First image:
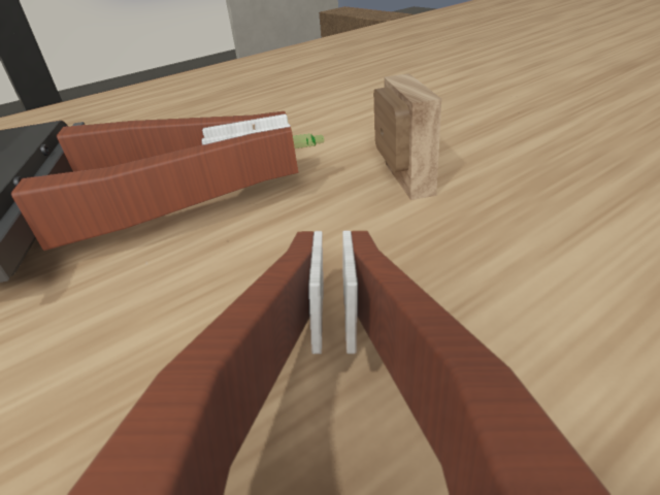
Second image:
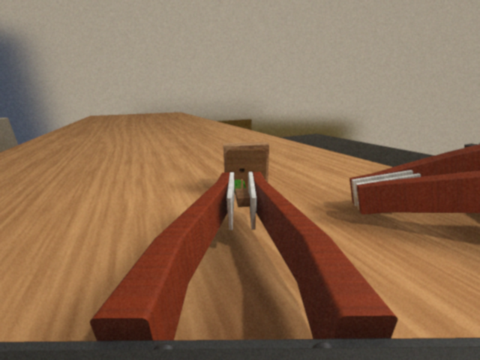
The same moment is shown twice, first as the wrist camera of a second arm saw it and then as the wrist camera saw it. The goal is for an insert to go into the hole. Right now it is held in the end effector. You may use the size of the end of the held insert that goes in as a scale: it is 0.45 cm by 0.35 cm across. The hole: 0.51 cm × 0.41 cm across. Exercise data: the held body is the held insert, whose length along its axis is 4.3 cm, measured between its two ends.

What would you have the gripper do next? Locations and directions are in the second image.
Swing the insert's rear end 6° left and 4° away from the camera, pivoting on its tip. Shift the insert 0.0038 m right. Then push it straight in.
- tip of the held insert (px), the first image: [322, 138]
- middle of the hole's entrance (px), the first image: [382, 132]
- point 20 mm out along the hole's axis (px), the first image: [341, 138]
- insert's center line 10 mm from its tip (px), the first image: [302, 141]
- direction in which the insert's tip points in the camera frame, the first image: [0.96, -0.18, 0.23]
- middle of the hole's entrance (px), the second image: [242, 169]
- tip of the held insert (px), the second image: [237, 181]
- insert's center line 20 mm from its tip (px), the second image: [240, 189]
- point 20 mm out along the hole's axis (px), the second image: [242, 177]
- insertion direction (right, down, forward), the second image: [0.00, -0.36, 0.93]
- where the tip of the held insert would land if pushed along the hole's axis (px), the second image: [237, 169]
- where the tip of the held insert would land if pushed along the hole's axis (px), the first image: [379, 129]
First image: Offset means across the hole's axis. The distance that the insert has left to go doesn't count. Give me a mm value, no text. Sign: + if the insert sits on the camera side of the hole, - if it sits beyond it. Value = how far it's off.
-3.4
